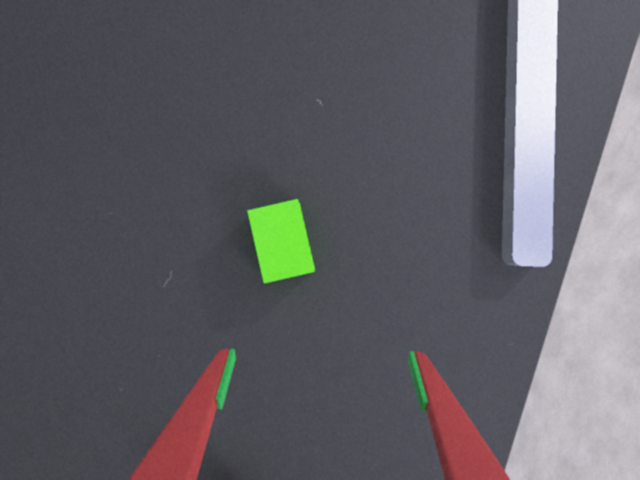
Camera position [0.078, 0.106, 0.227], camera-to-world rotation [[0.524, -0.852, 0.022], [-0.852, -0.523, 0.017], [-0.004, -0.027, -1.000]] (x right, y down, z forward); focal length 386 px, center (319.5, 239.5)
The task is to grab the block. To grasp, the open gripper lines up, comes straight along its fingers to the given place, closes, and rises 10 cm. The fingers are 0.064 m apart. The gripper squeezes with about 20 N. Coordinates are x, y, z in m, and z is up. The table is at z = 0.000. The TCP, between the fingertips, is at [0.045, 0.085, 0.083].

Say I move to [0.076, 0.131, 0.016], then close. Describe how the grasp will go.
It's held firmly, and lifts cleanly.
